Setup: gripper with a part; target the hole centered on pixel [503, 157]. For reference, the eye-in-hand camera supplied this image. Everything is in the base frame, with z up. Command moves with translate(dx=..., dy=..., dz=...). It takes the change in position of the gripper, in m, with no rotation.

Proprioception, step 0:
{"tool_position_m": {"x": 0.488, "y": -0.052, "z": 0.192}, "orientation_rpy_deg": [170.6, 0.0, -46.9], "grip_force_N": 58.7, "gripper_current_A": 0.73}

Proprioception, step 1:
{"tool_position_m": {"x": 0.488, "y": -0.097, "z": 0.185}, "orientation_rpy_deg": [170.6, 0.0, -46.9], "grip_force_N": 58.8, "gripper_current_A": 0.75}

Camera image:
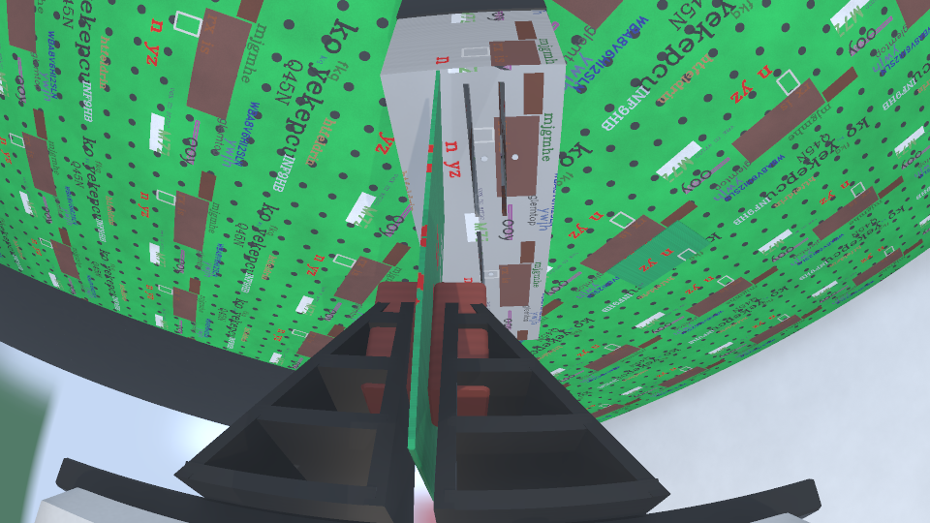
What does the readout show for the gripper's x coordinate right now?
0.488

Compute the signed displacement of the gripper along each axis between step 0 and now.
{"x": 0.000, "y": -0.045, "z": -0.007}

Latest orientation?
[170.6, 0.0, -46.9]

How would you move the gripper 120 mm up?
translate(dx=0.000, dy=0.000, dz=0.120)

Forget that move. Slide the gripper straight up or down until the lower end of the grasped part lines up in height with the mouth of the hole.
translate(dx=0.000, dy=0.000, dz=-0.011)
